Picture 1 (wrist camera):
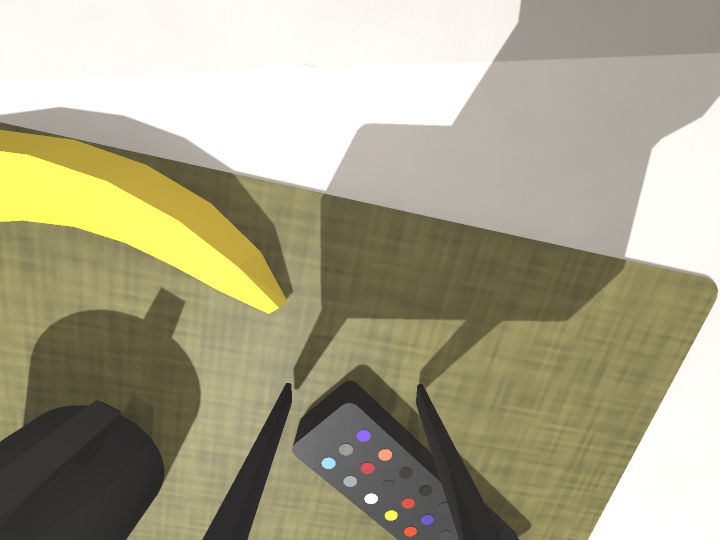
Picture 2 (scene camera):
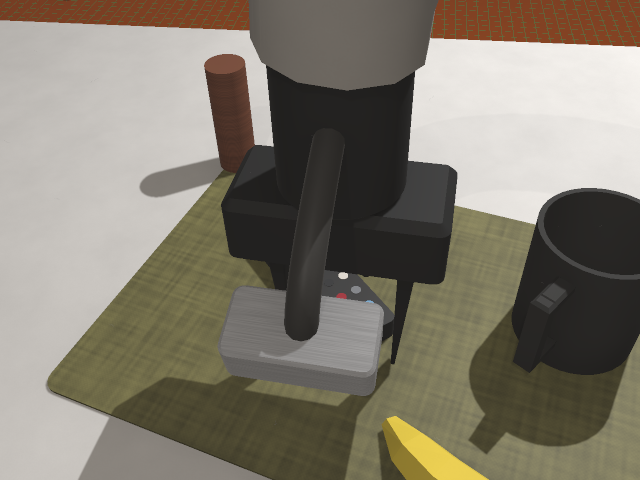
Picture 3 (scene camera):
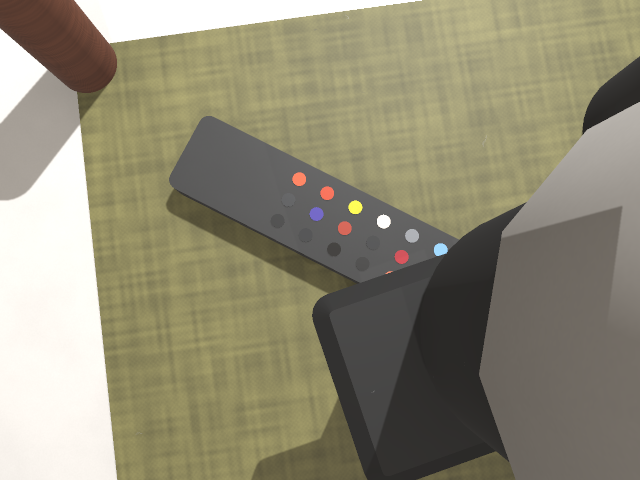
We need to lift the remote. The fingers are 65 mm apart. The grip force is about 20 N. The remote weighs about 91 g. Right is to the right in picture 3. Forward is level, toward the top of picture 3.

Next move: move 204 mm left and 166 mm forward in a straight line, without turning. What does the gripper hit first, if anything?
The remote
